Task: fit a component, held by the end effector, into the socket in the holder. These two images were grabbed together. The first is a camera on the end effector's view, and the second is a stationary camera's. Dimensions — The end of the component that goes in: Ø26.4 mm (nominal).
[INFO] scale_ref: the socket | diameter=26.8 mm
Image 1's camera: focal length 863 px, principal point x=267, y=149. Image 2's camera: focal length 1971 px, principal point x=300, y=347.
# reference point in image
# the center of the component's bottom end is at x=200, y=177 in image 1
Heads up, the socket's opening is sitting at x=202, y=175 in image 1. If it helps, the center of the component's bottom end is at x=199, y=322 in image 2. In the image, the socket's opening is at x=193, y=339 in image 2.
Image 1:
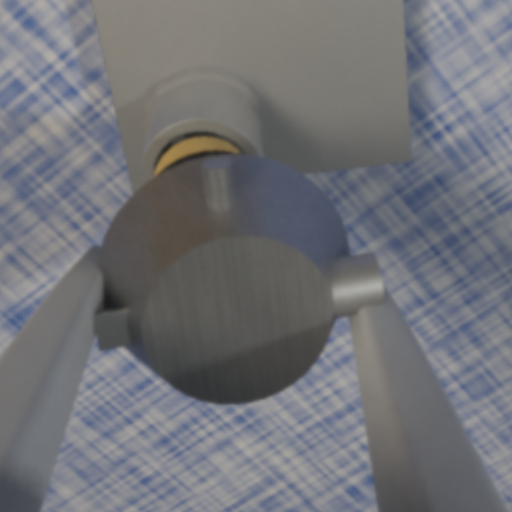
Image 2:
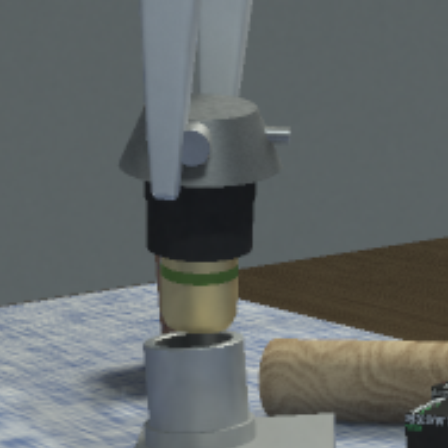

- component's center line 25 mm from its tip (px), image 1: x=210, y=214
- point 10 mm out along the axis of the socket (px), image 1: x=200, y=193
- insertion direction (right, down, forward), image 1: [-0.03, -0.45, 0.89]
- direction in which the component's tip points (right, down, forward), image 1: [-0.17, -0.34, 0.93]
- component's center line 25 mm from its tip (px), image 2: x=199, y=253
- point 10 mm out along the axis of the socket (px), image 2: x=191, y=310
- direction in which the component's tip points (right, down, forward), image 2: [-0.03, 0.94, 0.35]
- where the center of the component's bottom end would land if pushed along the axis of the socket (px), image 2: x=200, y=339
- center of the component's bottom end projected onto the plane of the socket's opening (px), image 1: x=201, y=167

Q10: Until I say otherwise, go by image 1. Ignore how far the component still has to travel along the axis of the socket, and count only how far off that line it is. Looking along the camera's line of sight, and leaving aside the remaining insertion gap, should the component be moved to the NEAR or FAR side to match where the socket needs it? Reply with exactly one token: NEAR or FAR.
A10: FAR

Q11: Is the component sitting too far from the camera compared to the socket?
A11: No

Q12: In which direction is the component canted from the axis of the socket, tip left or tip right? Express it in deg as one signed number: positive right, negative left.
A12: -7.4

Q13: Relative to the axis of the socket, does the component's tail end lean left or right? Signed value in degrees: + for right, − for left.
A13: 7.4

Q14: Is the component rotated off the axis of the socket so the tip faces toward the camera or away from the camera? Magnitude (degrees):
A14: 7.2° away

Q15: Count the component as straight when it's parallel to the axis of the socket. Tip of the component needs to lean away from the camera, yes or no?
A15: No

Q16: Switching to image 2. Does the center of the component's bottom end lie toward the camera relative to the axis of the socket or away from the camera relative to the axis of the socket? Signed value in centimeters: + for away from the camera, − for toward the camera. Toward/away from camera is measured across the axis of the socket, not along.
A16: -0.04

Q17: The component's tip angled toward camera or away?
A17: away

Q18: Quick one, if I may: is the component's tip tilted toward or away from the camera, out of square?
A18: Away
